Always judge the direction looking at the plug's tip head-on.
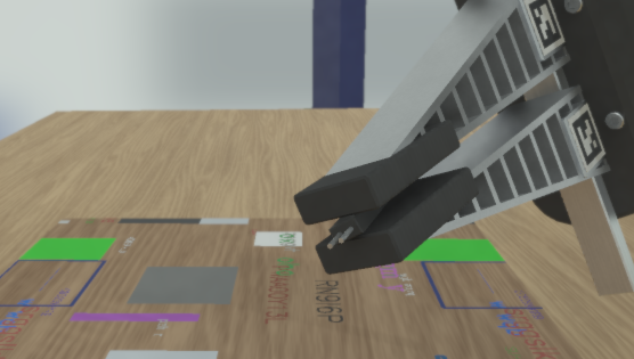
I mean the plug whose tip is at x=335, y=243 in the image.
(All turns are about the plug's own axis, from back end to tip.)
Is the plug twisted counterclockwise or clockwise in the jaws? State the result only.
Counterclockwise
